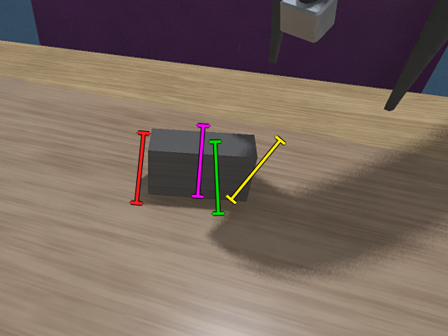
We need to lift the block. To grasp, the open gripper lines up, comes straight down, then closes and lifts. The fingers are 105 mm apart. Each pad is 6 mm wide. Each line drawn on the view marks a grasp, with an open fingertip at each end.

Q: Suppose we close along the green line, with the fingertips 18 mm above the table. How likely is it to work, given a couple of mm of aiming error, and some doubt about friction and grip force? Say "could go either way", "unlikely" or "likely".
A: likely
